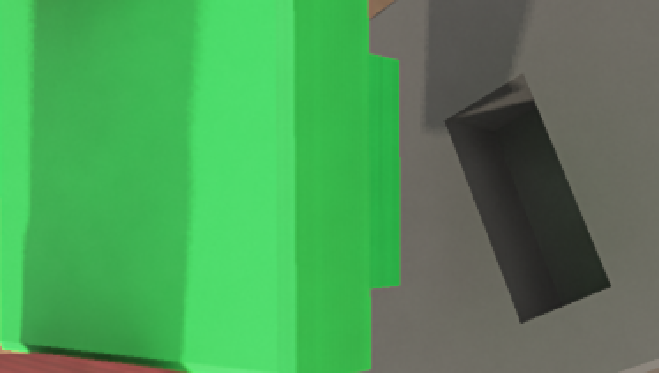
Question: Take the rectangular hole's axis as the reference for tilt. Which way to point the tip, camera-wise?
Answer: Toward the camera.
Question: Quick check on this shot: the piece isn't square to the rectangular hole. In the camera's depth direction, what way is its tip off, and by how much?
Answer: Away from the camera, 6.4°
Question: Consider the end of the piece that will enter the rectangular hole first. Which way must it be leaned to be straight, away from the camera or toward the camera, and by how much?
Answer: Toward the camera, 6.4°
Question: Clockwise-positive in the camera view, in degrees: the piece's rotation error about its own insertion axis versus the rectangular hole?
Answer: 24.0°
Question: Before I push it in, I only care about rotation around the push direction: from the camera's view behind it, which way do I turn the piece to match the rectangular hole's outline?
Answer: Counterclockwise
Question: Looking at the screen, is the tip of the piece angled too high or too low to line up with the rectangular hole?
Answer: Too high
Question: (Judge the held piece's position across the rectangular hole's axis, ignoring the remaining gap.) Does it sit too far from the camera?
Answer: Yes.
